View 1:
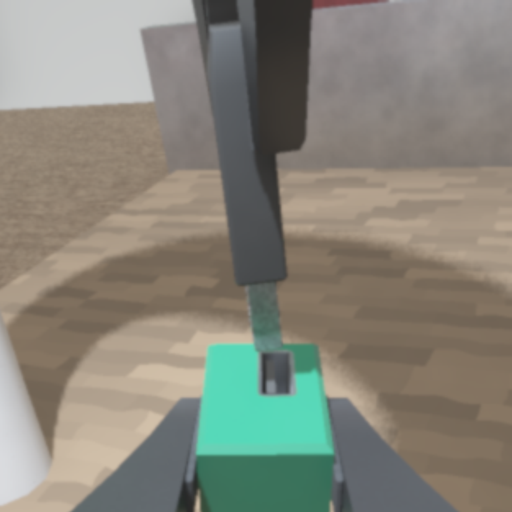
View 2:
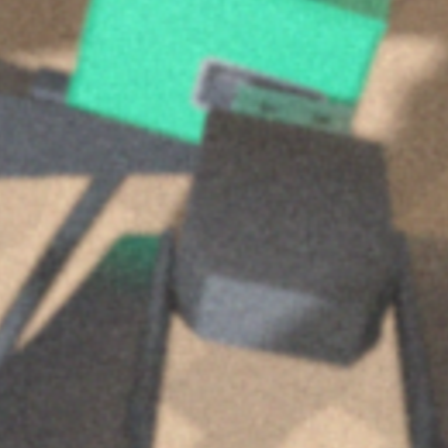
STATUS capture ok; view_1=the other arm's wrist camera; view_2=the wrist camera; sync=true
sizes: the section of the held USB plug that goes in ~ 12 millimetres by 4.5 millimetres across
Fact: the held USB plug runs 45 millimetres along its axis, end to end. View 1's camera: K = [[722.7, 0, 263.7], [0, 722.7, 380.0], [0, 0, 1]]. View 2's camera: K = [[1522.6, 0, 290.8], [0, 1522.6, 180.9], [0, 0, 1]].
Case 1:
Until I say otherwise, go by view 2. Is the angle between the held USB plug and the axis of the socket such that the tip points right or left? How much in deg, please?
Left, 3.4 degrees

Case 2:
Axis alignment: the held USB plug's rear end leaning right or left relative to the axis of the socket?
Right

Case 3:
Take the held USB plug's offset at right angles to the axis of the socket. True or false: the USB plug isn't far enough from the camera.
True

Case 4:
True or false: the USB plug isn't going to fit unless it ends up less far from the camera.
False

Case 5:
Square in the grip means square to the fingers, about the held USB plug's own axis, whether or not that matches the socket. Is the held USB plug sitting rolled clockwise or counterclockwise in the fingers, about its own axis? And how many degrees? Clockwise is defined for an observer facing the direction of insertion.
Clockwise, 11.5 degrees

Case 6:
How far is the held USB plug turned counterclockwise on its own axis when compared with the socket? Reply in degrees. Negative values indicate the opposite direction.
+4.4

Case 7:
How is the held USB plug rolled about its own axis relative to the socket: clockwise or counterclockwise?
Counterclockwise

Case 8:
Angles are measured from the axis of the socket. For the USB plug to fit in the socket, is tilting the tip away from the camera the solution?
No
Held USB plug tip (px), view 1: (265, 333)
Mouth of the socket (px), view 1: (276, 372)
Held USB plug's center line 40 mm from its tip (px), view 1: (235, 68)
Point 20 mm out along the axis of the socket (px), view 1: (277, 258)
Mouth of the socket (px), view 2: (258, 99)
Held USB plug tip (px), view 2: (290, 116)
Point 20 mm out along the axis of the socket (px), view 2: (233, 186)
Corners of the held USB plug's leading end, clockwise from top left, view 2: (236, 83), (353, 107), (343, 148), (227, 124)
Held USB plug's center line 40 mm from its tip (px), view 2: (282, 291)
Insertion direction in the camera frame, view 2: [0.10, -0.45, 0.89]
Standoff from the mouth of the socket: 5.3 mm
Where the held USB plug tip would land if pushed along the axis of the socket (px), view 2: (295, 95)
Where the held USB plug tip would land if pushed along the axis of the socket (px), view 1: (265, 361)

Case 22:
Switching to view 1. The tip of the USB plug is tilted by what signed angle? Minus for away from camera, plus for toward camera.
+3.0°

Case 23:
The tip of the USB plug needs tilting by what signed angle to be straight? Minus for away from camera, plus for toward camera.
-3.0°
